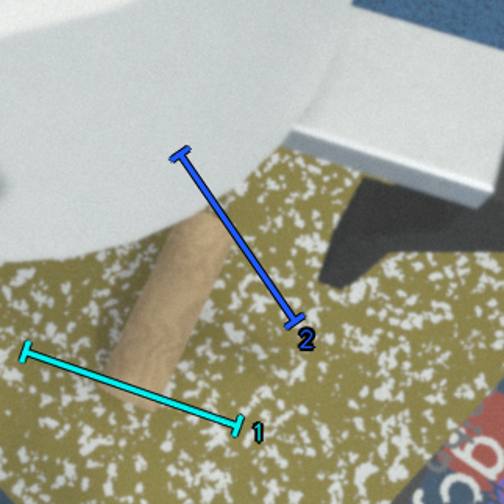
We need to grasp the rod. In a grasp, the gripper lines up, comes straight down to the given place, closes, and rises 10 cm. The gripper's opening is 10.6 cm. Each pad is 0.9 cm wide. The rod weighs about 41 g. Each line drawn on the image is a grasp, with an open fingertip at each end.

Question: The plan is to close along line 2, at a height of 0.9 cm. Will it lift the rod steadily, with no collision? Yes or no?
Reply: No
